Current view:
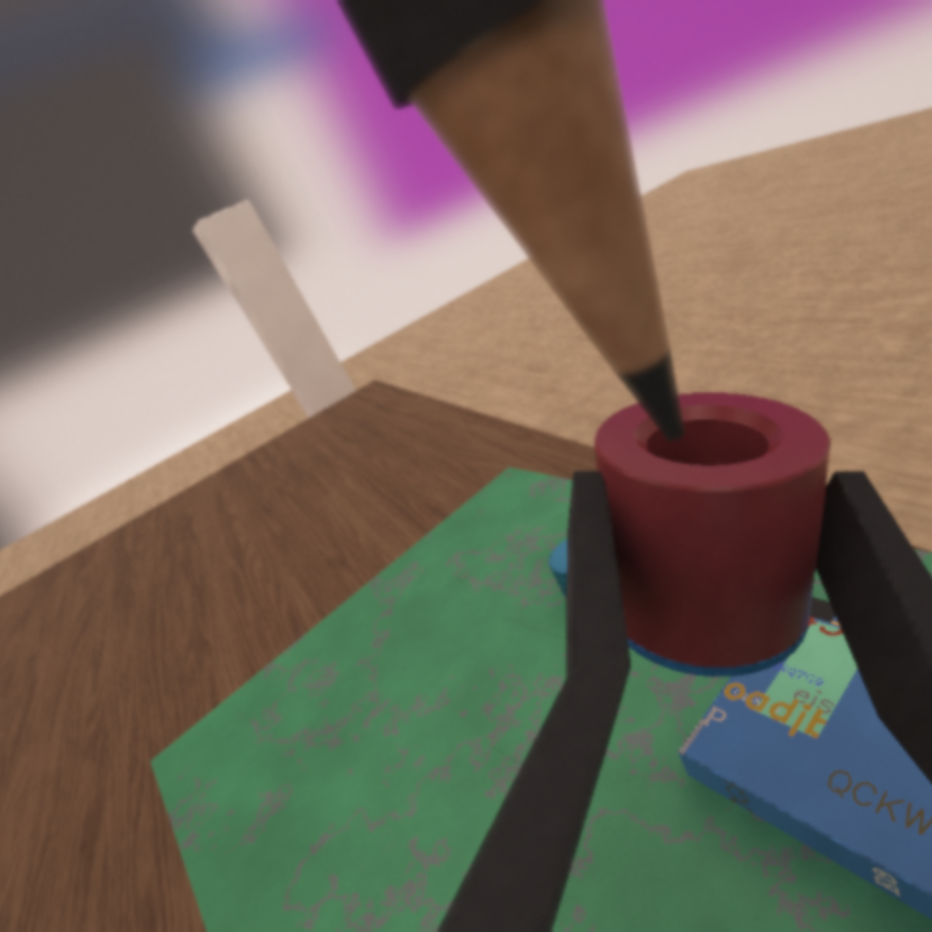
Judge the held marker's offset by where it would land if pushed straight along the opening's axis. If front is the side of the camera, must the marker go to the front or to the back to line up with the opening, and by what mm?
To the back, 33.5 mm.
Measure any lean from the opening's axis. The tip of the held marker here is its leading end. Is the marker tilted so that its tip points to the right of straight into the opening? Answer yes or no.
yes
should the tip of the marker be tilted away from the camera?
no
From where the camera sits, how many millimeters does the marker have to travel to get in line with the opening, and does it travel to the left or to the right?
3.3 mm, to the right
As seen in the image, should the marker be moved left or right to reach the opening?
Right
